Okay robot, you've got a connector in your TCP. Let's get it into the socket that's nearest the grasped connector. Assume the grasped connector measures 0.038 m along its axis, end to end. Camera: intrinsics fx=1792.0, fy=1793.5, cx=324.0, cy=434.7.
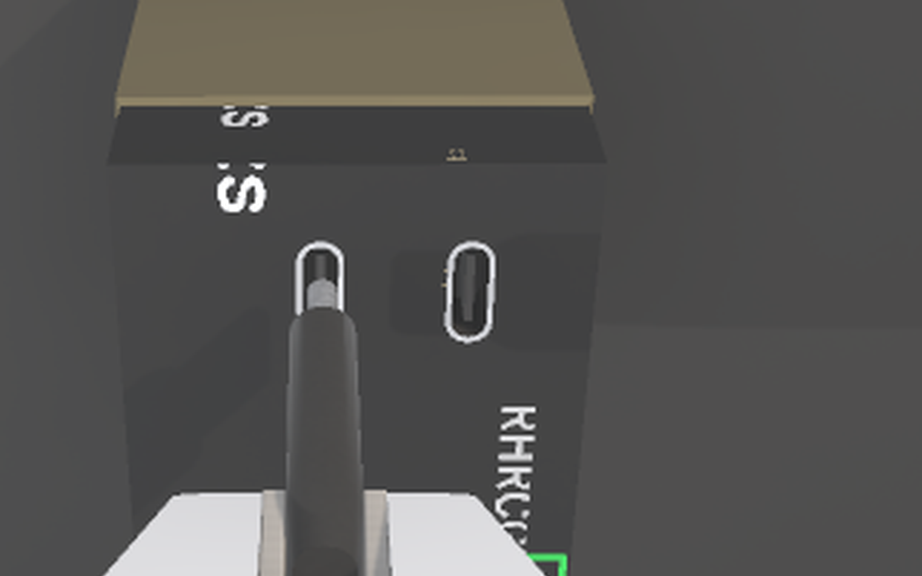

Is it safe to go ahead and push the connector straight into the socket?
Yes. It's lined up and straight, so slide it straight in.
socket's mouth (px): [320, 292]
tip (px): [322, 321]
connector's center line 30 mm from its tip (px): [324, 530]
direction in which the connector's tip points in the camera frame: [-0.01, -0.55, 0.84]
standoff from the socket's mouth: 5.0 mm
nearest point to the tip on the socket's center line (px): [320, 321]
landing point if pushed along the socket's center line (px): [322, 292]
